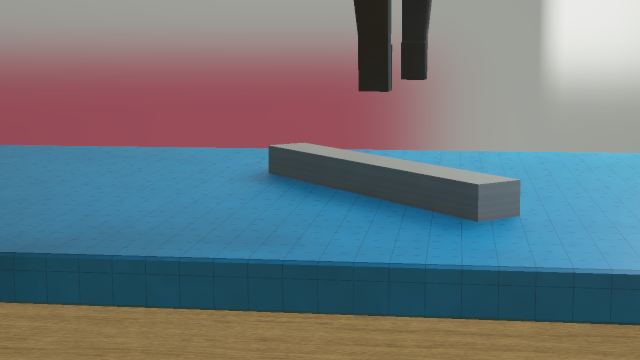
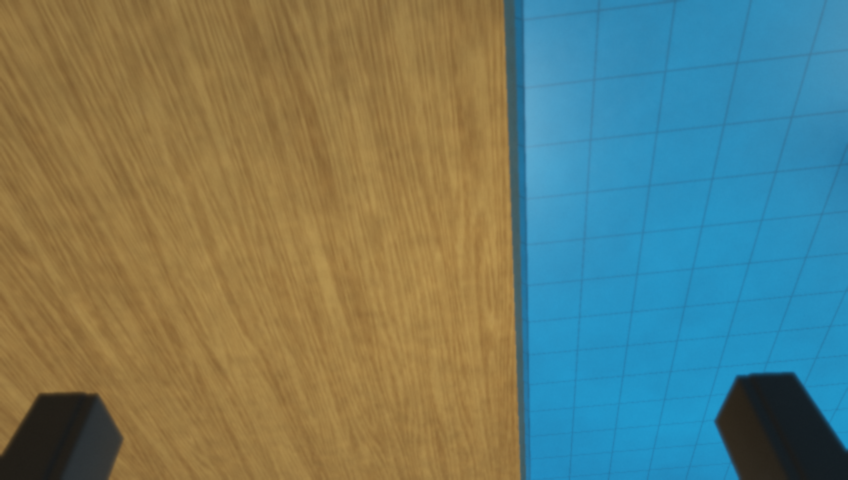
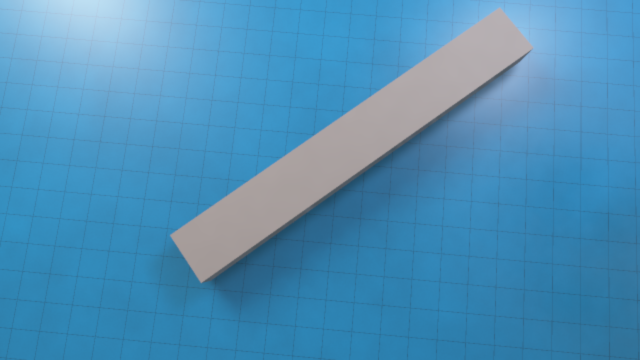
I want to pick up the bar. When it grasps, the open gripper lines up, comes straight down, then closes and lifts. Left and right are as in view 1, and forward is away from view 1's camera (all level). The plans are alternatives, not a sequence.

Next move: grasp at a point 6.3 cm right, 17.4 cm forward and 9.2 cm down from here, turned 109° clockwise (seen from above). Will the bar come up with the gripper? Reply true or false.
false

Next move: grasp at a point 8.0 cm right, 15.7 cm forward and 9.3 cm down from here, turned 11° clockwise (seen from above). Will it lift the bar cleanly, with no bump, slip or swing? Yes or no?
No

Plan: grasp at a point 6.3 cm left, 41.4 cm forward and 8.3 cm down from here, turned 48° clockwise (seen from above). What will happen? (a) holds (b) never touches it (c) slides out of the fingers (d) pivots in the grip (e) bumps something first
b

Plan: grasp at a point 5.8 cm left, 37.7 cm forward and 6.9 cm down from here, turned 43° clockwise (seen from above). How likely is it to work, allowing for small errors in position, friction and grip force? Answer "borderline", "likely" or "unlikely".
unlikely

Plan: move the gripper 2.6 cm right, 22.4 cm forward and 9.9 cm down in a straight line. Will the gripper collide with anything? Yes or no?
Yes

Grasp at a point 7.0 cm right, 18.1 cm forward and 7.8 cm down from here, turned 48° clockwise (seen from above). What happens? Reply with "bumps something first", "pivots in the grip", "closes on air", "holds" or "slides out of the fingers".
pivots in the grip

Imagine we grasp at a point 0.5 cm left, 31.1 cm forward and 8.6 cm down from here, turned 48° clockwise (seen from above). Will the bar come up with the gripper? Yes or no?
Yes

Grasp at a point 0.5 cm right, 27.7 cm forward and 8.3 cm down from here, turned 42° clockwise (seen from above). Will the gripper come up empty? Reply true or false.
false

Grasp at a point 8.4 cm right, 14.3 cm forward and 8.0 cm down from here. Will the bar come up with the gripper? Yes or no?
No

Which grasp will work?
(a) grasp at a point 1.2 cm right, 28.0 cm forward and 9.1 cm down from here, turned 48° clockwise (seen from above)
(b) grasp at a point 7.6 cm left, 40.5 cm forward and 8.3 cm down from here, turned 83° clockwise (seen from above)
(a)
